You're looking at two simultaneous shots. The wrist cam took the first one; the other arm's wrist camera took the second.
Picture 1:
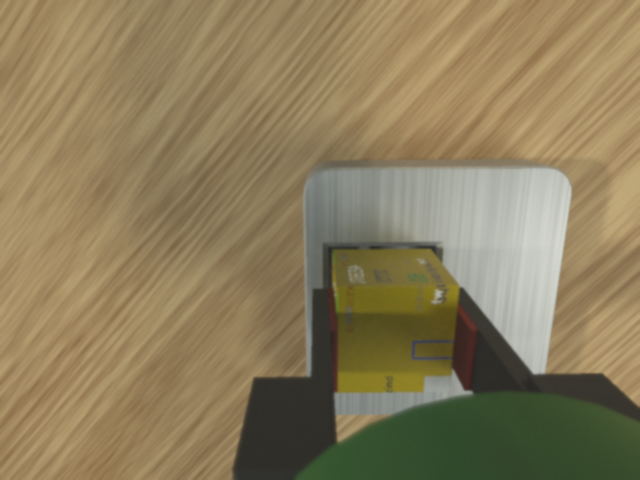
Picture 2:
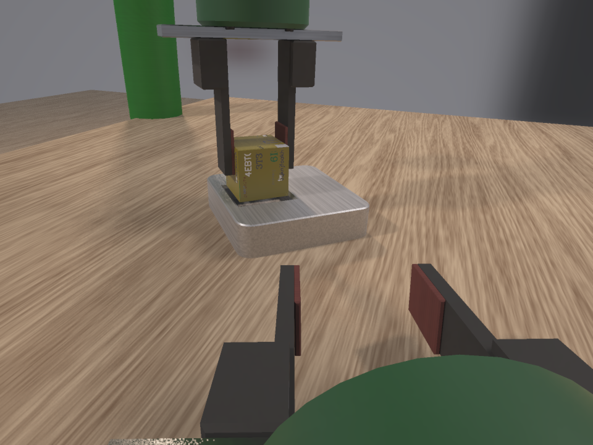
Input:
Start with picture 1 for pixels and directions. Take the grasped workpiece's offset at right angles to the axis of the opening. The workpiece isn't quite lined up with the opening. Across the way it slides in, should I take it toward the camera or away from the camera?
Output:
away
